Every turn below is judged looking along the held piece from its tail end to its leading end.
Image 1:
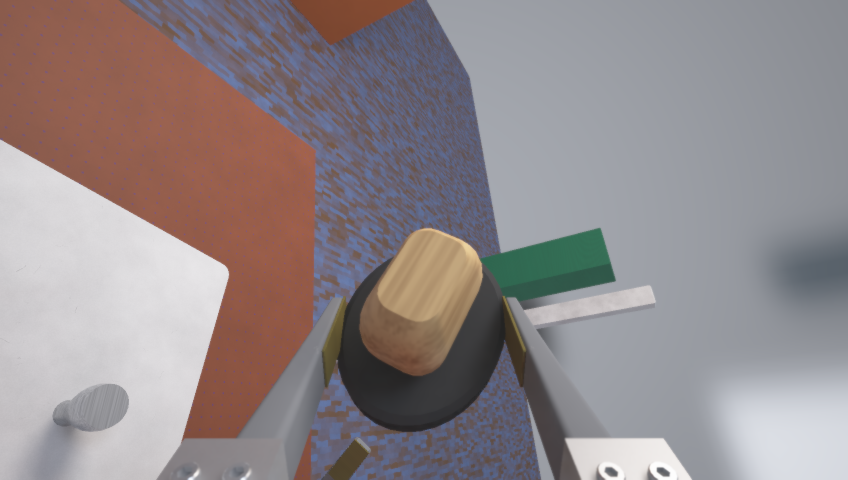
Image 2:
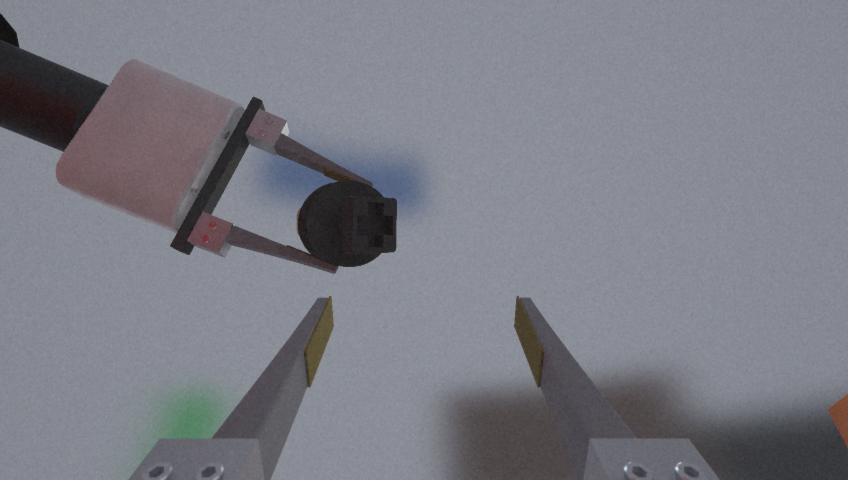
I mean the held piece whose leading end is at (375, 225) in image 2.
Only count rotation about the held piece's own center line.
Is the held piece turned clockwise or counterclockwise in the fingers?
clockwise
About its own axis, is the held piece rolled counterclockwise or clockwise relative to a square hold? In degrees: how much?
27 degrees clockwise
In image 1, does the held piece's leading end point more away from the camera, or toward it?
away
